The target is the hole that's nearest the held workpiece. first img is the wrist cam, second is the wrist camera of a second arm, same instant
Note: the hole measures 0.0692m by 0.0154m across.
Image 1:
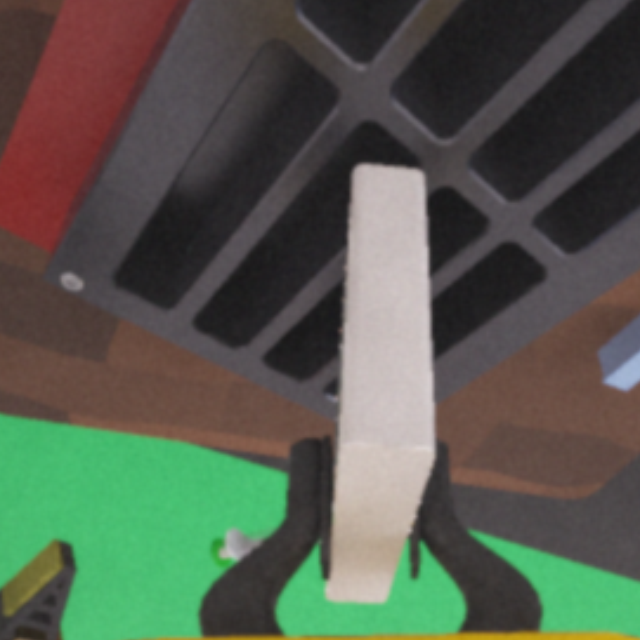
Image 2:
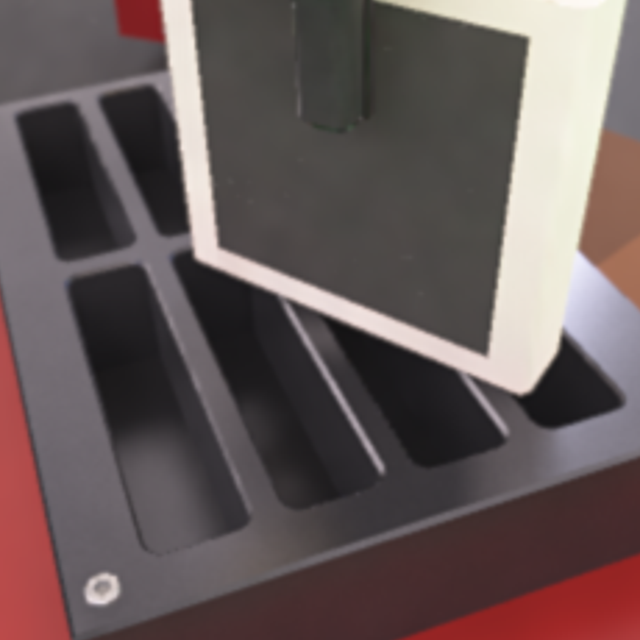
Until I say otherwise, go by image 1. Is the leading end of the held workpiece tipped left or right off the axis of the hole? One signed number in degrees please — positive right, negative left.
1.8
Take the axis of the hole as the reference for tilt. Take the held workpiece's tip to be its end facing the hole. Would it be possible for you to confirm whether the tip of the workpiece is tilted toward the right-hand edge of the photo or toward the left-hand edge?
It is tilted toward the right-hand edge.
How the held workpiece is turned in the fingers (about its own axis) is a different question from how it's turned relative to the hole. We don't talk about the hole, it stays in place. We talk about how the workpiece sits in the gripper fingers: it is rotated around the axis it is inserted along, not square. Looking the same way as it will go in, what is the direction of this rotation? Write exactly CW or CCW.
CW
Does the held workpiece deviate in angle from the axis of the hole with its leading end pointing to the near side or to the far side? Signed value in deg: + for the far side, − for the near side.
-1.9
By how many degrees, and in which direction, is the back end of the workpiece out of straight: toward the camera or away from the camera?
1.9°, away from the camera
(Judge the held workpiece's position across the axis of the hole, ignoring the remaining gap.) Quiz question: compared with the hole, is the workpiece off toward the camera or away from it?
Toward it
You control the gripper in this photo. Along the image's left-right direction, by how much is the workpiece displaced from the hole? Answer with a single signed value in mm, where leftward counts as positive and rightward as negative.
-2.5 mm
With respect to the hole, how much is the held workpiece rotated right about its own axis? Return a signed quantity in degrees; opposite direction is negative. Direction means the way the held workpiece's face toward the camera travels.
-35.6
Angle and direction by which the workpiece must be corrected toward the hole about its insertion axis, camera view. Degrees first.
35.6° clockwise
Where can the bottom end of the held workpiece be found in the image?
[373, 296]
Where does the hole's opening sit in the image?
[363, 300]
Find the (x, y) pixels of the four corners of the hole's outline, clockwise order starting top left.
[259, 361], [444, 183], [493, 225], [305, 384]
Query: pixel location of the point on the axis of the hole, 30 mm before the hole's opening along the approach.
[364, 396]
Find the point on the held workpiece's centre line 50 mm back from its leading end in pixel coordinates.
[369, 477]
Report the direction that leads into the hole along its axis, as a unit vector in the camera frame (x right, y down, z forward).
[-0.02, -0.85, 0.53]
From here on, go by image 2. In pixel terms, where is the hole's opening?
[373, 319]
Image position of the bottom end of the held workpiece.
[363, 298]
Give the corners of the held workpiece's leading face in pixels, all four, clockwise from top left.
[190, 256], [234, 219], [561, 346], [525, 397]
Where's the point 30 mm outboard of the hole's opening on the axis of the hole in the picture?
[373, 171]
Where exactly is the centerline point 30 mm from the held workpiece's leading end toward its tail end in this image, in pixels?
[365, 154]
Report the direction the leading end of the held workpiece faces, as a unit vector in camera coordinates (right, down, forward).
[0.05, 0.75, 0.66]
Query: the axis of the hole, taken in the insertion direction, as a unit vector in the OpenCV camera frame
[0.06, 0.78, 0.63]
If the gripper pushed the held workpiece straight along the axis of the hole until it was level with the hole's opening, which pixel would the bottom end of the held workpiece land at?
[363, 306]
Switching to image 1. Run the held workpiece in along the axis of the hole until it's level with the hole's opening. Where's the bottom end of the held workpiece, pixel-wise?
[373, 291]
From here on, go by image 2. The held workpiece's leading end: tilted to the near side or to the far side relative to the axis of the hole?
far side
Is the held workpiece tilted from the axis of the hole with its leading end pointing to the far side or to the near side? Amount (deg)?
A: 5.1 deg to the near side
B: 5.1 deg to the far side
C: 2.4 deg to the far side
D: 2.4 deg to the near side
C
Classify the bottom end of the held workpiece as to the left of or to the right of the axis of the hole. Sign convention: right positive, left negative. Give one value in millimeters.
-1.6
